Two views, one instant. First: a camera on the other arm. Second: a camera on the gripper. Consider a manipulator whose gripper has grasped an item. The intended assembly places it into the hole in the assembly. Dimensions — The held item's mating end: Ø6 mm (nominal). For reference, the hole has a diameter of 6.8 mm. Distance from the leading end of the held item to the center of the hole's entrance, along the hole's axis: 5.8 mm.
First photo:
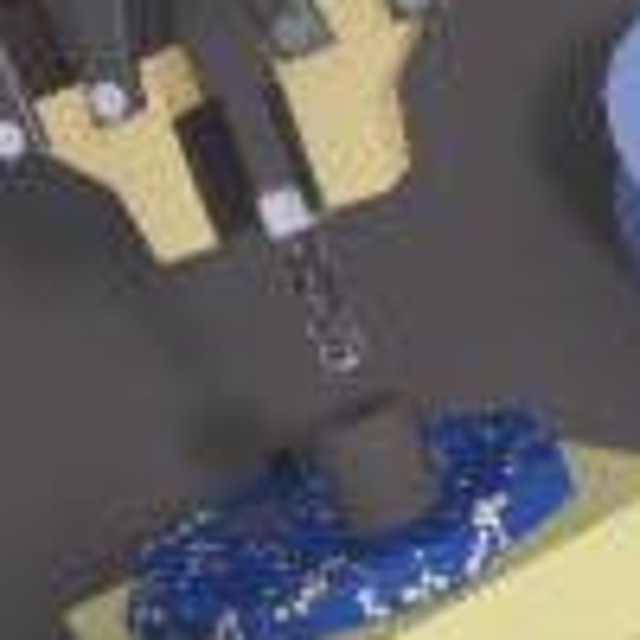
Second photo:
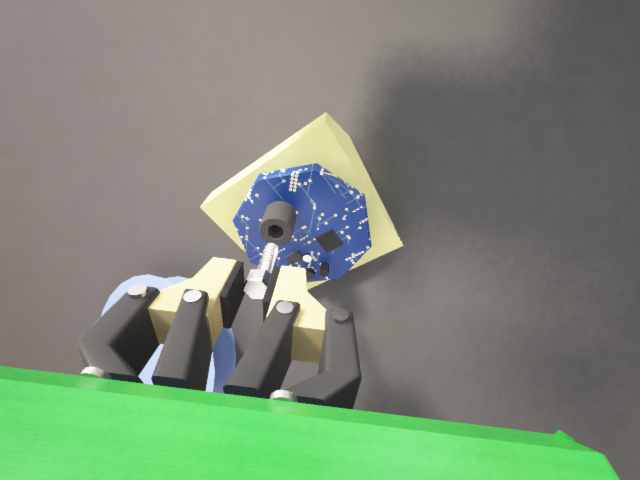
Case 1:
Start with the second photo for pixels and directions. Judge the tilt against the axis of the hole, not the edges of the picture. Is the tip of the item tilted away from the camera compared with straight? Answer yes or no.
yes

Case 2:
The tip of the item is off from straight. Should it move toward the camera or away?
toward

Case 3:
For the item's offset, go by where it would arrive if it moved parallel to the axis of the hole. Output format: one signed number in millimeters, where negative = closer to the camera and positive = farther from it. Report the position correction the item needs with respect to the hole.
-4.3

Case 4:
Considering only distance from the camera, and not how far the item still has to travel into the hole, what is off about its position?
It is too far from the camera
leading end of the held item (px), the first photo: x=346, y=361
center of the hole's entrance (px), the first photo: x=351, y=411
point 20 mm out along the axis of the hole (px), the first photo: x=296, y=270
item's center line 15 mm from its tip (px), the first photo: x=307, y=256
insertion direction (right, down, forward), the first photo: [0.37, 0.90, 0.23]
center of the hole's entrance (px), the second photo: x=275, y=232
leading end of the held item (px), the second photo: x=272, y=248
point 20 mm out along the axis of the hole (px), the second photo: x=266, y=262
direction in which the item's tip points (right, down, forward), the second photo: [0.07, -0.54, 0.84]
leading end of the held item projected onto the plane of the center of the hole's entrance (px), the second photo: x=274, y=240
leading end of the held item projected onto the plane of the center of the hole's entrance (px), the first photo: x=362, y=400
